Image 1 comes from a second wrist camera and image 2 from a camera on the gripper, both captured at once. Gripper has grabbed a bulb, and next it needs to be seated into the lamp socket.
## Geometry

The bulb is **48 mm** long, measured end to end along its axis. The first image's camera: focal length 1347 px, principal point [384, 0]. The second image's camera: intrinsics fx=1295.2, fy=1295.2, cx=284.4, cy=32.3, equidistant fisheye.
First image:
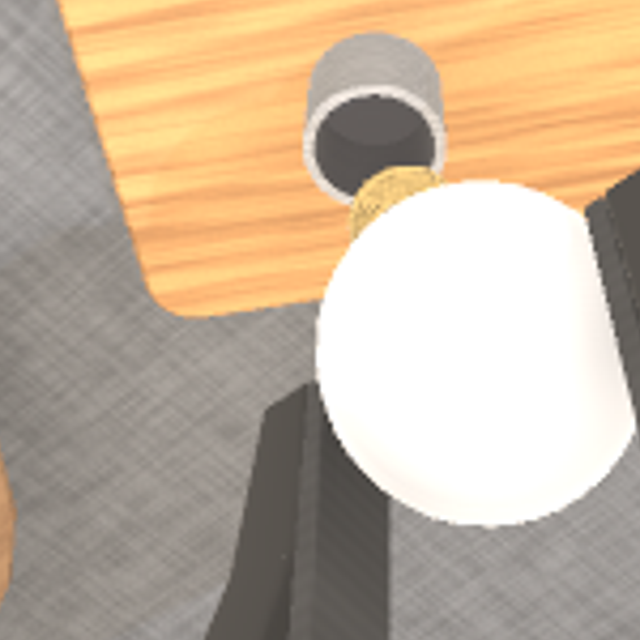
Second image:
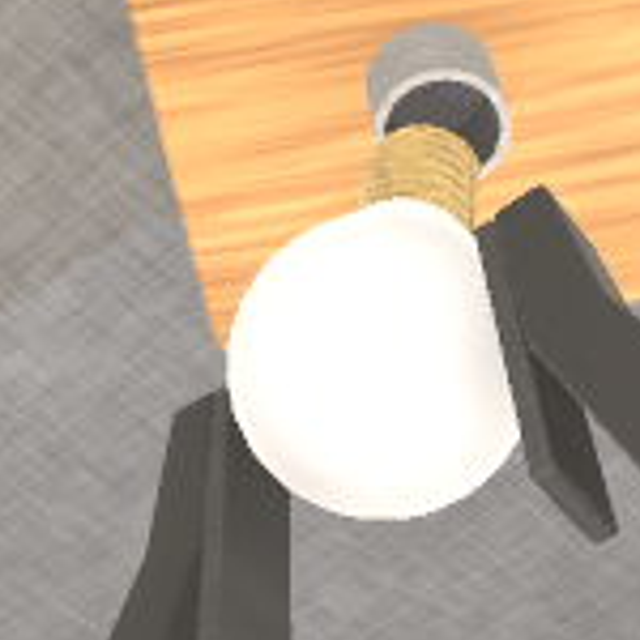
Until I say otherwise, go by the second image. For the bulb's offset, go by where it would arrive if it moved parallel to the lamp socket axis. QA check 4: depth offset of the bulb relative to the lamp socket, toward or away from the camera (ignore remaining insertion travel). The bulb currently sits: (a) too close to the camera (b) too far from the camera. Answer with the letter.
a

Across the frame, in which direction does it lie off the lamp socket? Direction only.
left

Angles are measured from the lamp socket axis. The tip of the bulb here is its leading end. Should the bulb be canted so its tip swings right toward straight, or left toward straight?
Left

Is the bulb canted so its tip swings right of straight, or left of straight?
Right

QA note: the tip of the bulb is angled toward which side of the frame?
Right

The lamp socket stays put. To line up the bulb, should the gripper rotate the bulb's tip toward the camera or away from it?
Rotate the tip 7° away from the camera.

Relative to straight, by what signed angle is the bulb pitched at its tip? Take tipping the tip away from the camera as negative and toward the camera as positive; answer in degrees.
+7°

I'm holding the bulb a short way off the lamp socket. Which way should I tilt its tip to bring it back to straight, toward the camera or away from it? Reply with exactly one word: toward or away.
away
